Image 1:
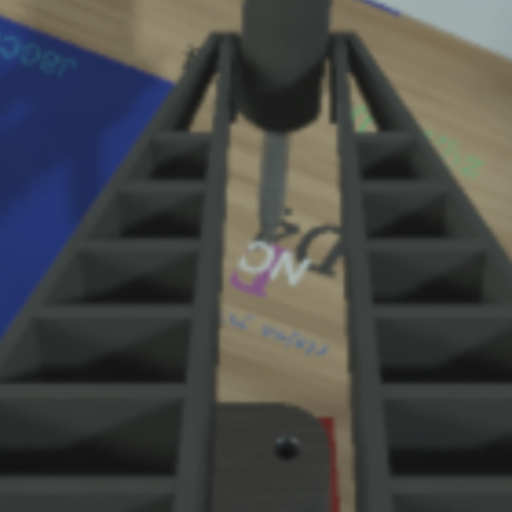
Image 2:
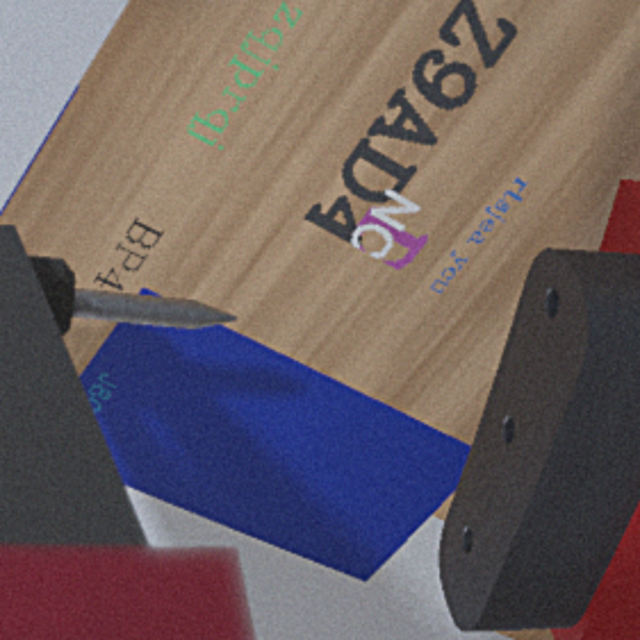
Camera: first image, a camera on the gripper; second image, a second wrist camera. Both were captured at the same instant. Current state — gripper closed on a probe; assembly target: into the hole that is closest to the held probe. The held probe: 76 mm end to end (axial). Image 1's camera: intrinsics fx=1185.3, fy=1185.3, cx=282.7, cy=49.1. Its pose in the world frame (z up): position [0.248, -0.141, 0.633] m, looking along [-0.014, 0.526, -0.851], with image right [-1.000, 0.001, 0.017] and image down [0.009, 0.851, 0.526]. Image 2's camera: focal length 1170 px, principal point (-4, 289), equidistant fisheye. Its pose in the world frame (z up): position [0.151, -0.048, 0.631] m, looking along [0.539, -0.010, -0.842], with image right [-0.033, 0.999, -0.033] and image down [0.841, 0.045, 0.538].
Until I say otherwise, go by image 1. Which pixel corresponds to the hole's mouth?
(286, 448)

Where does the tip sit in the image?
(268, 245)

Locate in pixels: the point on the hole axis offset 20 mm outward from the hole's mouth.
(287, 373)

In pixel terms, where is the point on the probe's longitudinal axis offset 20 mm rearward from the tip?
(275, 146)

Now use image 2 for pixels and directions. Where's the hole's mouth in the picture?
(552, 302)

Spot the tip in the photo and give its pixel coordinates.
(236, 318)

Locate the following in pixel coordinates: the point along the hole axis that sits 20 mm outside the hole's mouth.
(441, 297)

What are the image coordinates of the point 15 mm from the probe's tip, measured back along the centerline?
(140, 309)

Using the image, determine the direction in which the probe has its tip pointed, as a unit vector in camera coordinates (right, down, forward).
[0.99, 0.10, 0.03]

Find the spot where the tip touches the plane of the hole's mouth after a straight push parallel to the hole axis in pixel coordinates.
(554, 331)

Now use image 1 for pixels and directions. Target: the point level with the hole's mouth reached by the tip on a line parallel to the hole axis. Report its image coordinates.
(270, 464)

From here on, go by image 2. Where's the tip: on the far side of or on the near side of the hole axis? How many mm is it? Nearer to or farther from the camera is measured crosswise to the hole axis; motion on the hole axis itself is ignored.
1.4 mm to the near side

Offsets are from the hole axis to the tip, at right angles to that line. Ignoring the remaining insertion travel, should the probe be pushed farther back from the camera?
Yes.

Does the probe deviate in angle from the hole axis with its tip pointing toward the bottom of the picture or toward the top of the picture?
Down

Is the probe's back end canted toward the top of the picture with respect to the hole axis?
Yes
